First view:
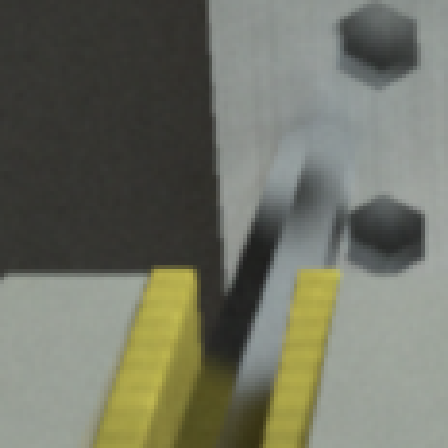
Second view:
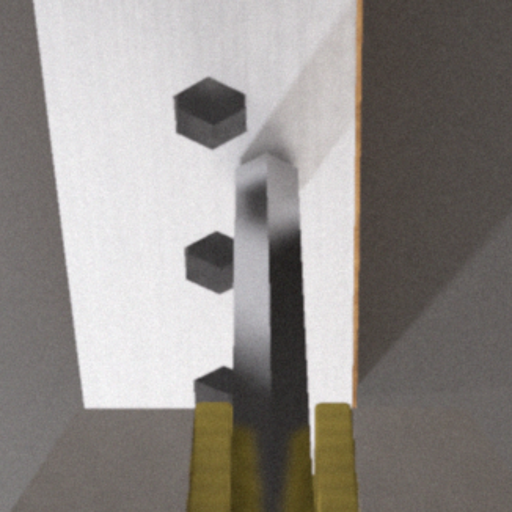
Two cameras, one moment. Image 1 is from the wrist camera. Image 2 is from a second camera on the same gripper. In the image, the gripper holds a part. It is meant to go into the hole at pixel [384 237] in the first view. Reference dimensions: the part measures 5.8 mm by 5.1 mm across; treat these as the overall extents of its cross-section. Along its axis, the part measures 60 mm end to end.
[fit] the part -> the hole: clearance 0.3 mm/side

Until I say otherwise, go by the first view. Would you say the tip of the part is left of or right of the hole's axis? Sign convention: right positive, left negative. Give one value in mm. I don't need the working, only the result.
-6

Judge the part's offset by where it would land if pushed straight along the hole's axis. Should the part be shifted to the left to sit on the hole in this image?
No

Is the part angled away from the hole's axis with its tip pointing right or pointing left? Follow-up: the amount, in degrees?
Right, 1°

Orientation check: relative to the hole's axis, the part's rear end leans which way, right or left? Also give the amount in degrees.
Left, 1°
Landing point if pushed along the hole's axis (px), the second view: (266, 181)
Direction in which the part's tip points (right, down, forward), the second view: [-0.01, -0.63, 0.77]
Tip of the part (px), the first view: (319, 155)

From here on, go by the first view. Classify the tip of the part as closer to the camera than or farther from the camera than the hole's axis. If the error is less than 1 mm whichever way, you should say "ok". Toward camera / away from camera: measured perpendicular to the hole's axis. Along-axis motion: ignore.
Closer

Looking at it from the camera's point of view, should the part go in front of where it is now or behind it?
behind

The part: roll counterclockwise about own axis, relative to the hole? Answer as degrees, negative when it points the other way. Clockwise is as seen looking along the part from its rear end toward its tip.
-1
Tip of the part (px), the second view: (266, 182)
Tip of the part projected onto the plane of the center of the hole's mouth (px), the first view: (319, 155)
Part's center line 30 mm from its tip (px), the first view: (260, 357)
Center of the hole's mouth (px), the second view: (210, 113)
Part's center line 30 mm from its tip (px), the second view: (270, 416)
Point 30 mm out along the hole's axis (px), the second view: (196, 341)

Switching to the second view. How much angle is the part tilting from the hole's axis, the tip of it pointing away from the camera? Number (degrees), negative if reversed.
0
